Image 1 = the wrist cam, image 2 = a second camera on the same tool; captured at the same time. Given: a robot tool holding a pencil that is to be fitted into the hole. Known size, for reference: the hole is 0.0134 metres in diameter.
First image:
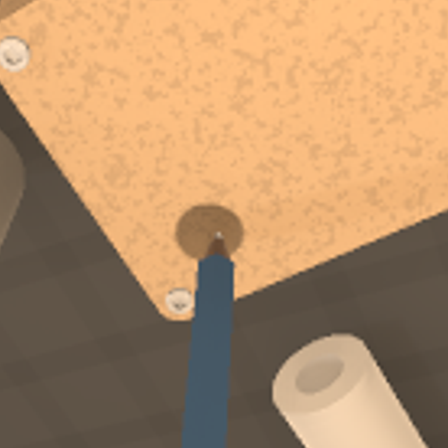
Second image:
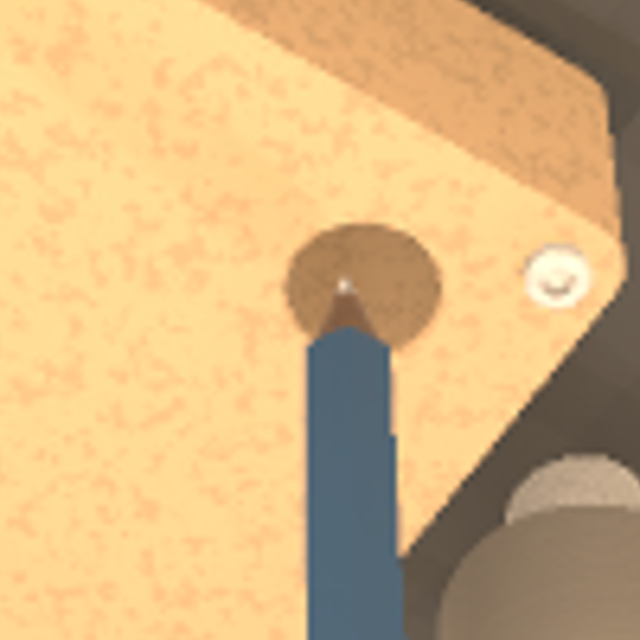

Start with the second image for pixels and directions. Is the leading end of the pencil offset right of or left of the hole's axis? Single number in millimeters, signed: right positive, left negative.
-2
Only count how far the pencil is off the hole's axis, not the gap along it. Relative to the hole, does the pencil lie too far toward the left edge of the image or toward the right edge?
It lies too far toward the left edge.
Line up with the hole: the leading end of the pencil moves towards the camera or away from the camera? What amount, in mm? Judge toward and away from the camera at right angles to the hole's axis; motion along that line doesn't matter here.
1 mm away
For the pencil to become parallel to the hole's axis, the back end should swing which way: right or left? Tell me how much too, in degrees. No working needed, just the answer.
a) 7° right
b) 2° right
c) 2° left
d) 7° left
c
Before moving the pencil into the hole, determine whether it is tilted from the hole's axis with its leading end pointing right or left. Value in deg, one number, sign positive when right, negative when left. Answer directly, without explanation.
-2
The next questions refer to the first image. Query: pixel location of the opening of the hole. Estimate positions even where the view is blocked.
(209, 235)
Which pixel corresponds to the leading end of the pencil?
(218, 233)
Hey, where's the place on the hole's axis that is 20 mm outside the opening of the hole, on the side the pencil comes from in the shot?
(206, 294)
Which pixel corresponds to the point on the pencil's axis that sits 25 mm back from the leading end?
(213, 312)
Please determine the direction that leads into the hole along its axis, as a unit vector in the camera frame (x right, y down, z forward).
[0.05, -0.69, 0.72]
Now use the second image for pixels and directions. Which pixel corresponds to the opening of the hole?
(363, 294)
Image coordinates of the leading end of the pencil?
(345, 282)
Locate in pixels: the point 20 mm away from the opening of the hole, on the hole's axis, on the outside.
(358, 432)
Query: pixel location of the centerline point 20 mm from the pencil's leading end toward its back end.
(349, 421)
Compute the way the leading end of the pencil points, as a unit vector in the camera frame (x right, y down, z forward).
[-0.03, -0.68, 0.73]
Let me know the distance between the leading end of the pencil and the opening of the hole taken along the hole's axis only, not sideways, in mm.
0
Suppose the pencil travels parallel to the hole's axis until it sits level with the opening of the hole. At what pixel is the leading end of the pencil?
(345, 281)
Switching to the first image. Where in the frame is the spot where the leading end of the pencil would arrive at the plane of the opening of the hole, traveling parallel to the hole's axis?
(218, 232)
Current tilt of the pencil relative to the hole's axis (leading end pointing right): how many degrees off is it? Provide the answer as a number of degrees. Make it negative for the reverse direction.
1
